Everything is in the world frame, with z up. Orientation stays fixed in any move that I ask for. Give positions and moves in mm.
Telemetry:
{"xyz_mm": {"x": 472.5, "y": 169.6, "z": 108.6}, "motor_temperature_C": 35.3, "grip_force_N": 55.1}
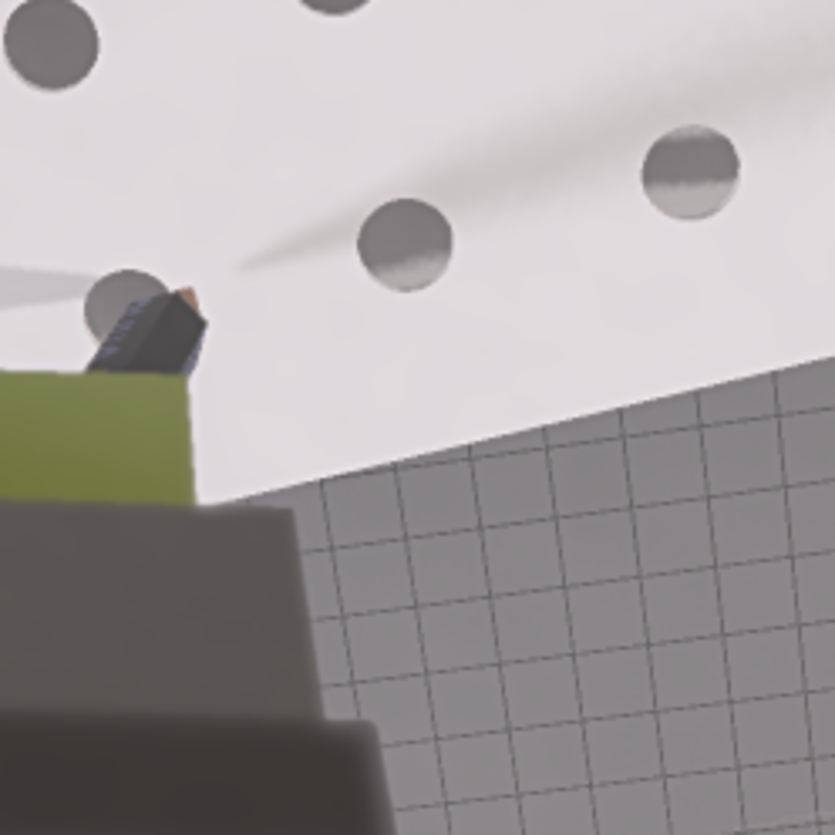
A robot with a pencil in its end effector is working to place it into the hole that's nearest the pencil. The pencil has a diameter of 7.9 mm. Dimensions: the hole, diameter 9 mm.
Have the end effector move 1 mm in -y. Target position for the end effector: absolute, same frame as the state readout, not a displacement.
{"x": 472.5, "y": 168.6, "z": 108.6}
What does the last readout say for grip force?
55.1 N
